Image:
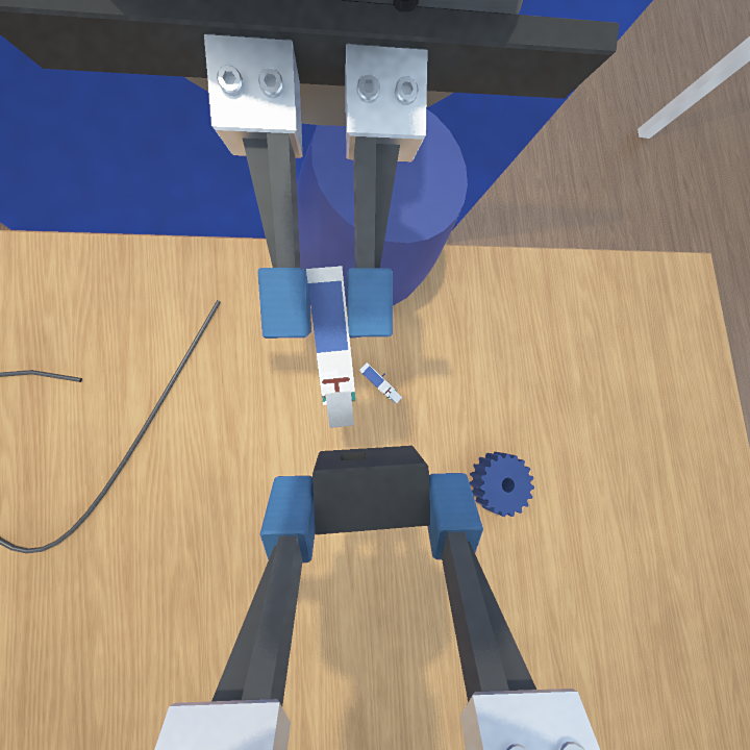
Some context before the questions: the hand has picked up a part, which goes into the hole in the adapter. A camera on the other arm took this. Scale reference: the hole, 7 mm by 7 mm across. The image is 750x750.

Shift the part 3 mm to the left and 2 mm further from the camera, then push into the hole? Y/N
No. That move goes the wrong way. Tilt the part's tail end 3° to the right and 9° further from the camera, pivoting on its leading end. Move the part 3 mm to the right and 2 mm further from the camera. Then guide it straight in.
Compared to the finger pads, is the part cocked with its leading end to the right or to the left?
Right
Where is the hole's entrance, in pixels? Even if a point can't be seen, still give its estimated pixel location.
(353, 456)
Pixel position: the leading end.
(341, 422)
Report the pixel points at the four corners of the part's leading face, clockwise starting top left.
(330, 420), (353, 417), (354, 425), (329, 428)
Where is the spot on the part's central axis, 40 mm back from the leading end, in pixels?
(324, 270)
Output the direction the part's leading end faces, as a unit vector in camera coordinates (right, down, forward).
[0.09, 0.97, 0.21]
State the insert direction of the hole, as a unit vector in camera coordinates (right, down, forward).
[0.04, 1.00, 0.05]
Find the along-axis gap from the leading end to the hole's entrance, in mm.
10 mm
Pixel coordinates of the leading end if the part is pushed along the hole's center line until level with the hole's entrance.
(343, 458)
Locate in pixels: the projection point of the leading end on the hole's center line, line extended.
(351, 420)
